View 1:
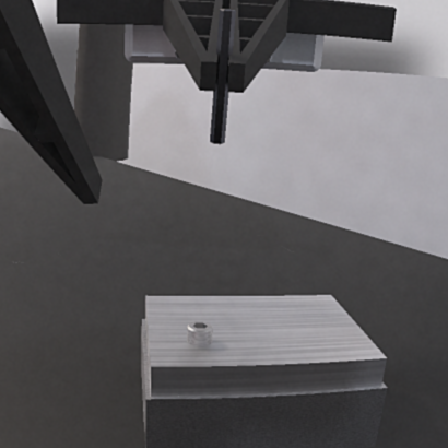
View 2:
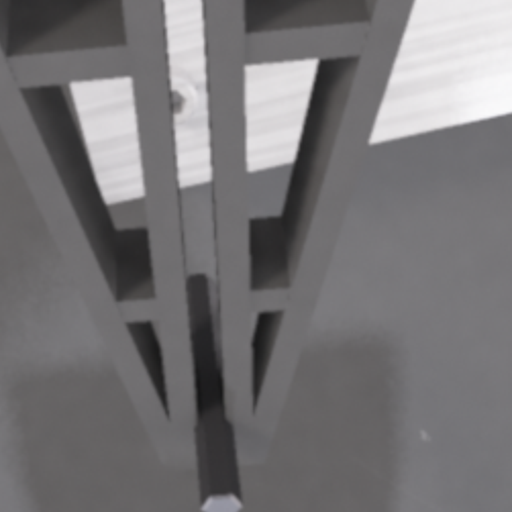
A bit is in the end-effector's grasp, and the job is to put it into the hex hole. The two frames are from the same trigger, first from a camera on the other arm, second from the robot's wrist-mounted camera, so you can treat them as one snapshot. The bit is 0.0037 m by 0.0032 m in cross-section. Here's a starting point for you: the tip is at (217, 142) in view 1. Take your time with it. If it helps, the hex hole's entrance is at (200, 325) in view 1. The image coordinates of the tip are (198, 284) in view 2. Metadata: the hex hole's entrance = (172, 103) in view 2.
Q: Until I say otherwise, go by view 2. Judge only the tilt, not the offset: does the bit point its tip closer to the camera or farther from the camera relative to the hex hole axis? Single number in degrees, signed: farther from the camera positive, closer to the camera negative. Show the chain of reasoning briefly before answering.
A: Tip at (198, 284)
30 mm back along its center line: (220, 495)
If it were straight, that would be at (211, 454)
The difference has a component of 44.1 px farther from the camera
At about 9.0 px/mm, that's 44.1 / 9.0 = 4.9 mm
Its back end leans asin(4.9 / 30) = 9° that way, so its tip points closer to the camera
Answer: -9
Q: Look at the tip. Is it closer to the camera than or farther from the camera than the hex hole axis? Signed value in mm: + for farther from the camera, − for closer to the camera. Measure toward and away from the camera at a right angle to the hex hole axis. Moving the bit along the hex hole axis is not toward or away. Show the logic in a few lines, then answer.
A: View 2: tip at (198, 284), hex hole at (172, 103)
View 1: tip at (217, 142), hex hole at (200, 325)
Let g be the gap along the axis, d the offset away from view 2's camera, and s the offset to the right in view 2
s ≈ 1.8 mm
In view 2 it looks 18.5 mm out along the axis: 0.36 g + 0.93 d - 0.01 s = 18.5
In view 1 it looks 43.1 mm out along the axis: 0.91 g - 0.41 d - 0.01 s = 43.1
Solving: g = 48.0 mm, d = 1.3 mm
Answer: 1.3
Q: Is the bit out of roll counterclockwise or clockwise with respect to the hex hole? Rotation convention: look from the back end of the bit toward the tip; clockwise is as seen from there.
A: Clockwise
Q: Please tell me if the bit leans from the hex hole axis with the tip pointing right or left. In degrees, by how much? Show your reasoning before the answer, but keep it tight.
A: Tip at (198, 284)
30 mm back along its center line: (220, 495)
If it were straight, that would be at (211, 454)
The difference has a component of 7.2 px right
At about 11.44 px/mm, that's 7.2 / 11.44 = 0.6 mm
Its back end leans asin(0.6 / 30) = 1° that way, so its tip points left
Answer: 1° left
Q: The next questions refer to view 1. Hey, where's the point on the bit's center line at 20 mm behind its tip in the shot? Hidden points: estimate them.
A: (223, 59)
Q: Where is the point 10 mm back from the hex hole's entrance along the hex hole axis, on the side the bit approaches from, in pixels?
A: (201, 290)
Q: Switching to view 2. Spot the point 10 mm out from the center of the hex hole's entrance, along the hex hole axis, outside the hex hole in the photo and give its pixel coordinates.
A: (173, 132)
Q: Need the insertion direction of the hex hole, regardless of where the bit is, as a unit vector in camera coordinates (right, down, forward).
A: [0.02, -0.61, 0.79]
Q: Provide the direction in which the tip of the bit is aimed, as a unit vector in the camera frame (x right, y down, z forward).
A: [-0.01, -0.73, 0.68]
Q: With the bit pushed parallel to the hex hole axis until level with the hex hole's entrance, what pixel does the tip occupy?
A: (186, 110)
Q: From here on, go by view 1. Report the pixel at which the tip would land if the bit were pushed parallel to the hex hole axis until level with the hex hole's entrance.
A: (206, 328)
